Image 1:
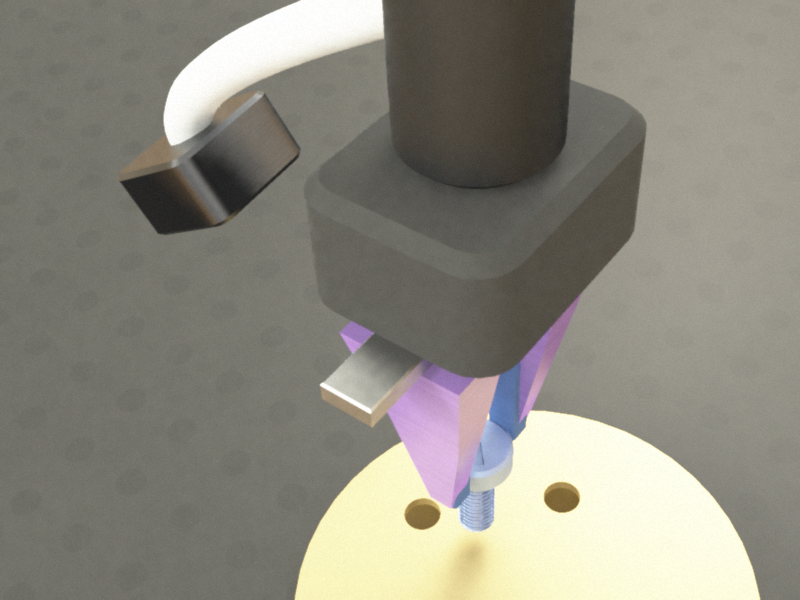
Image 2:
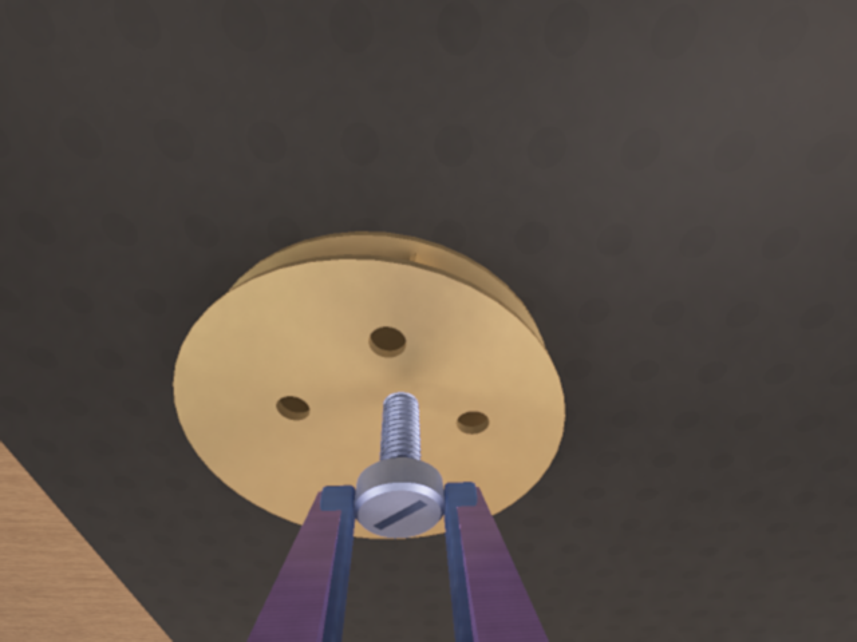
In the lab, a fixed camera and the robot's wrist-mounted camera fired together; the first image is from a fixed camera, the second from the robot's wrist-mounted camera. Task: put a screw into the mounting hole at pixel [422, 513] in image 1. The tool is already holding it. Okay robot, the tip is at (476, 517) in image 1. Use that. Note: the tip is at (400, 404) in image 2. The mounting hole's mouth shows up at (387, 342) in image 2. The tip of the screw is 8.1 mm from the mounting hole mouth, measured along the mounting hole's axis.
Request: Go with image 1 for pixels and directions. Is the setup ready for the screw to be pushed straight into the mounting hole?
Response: Not yet. Swing the screw's tail end 3° to the left and 3° nearer to the camera, pivoting on its tip. Move the screw 18 mm to the left and 9 mm further from the camera. Then slide it straight in.
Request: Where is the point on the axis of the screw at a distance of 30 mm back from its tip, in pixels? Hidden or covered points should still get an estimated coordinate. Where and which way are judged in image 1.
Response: (476, 461)
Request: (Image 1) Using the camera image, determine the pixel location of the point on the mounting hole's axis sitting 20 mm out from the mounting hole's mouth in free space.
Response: (417, 480)
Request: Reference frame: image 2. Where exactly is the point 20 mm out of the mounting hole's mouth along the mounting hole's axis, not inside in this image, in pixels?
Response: (379, 383)
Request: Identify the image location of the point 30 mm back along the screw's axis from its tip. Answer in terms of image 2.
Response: (400, 485)
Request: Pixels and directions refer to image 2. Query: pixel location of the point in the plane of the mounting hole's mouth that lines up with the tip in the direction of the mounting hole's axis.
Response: (402, 387)
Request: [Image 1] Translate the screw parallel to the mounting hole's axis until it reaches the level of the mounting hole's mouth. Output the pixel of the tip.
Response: (477, 530)
